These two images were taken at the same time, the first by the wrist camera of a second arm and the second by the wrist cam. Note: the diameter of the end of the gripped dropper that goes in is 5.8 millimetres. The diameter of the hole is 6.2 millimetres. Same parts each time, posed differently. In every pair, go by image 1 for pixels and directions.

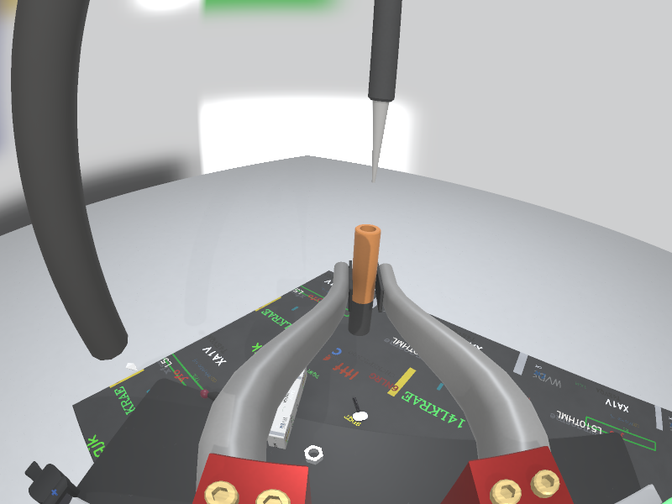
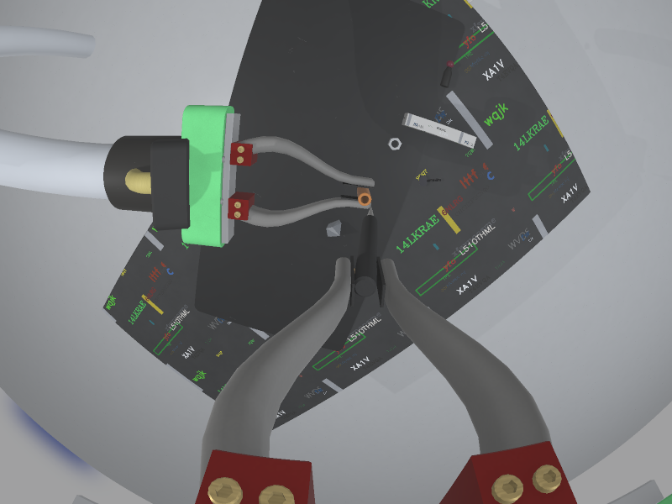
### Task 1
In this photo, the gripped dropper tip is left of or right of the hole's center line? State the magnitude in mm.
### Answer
0.6 mm right
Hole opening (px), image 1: x=368, y=228

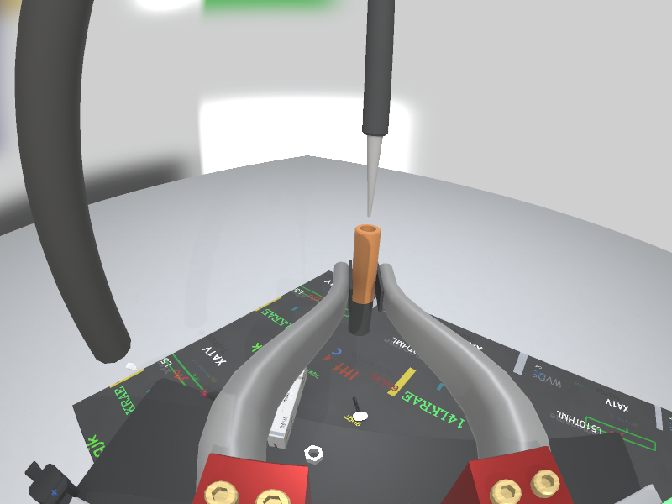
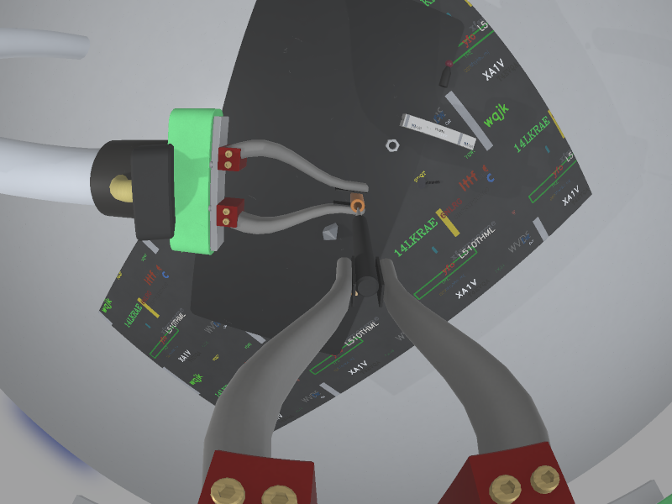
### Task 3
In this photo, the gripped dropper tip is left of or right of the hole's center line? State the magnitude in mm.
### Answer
0.0 mm
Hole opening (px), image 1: x=368, y=228

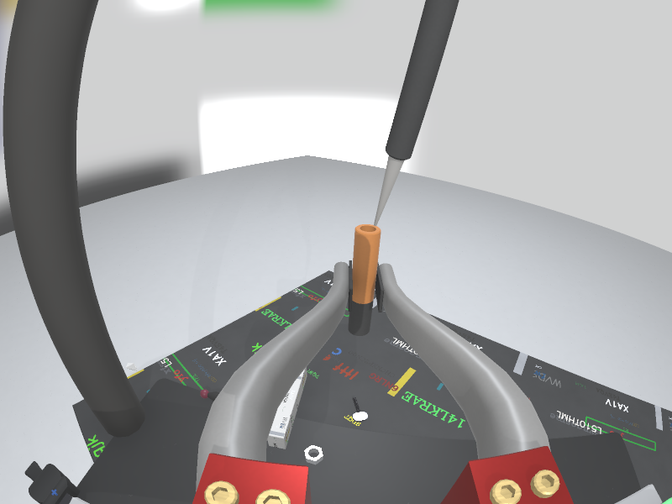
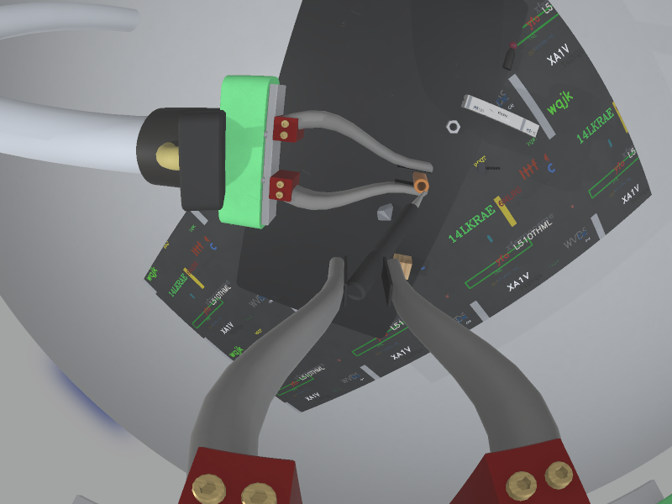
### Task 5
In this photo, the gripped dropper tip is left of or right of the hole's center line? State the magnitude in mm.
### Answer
2.6 mm right
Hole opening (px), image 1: x=368, y=228

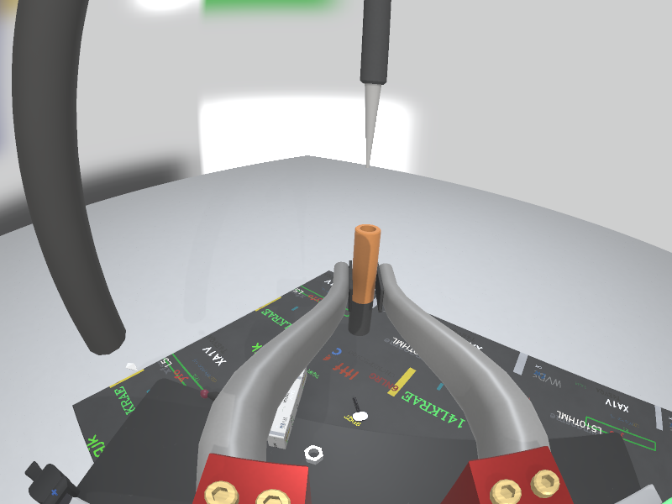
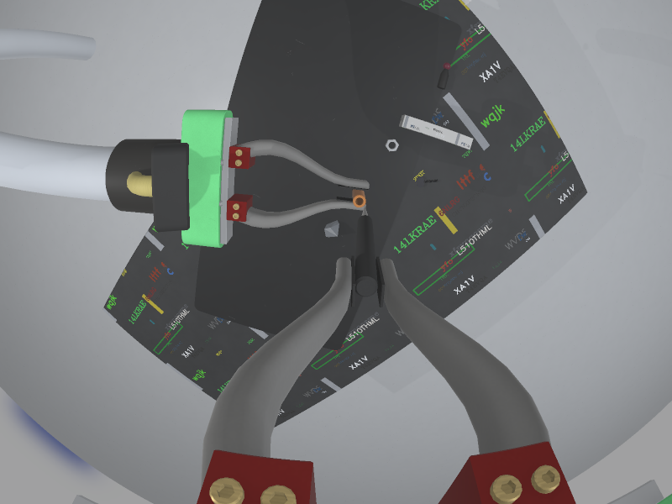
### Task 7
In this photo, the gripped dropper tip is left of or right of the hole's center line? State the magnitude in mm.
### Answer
1.9 mm left
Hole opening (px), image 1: x=368, y=228

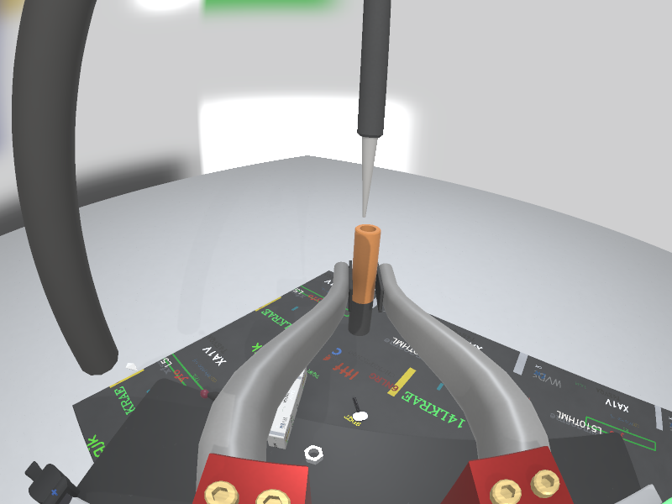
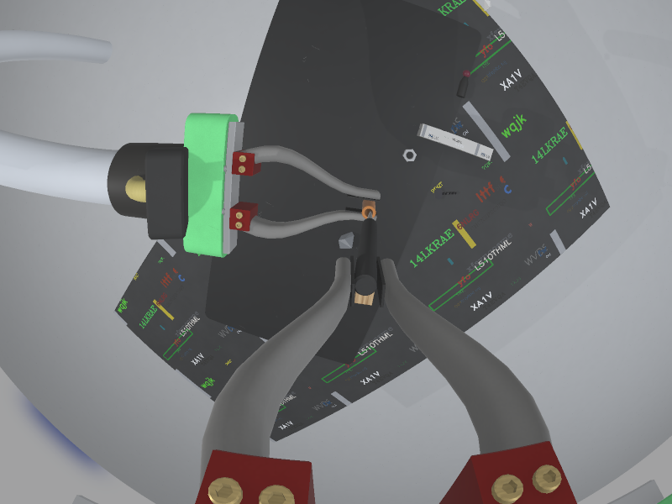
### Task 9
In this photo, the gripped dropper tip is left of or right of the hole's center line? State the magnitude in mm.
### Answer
1.9 mm left
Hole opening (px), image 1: x=368, y=228
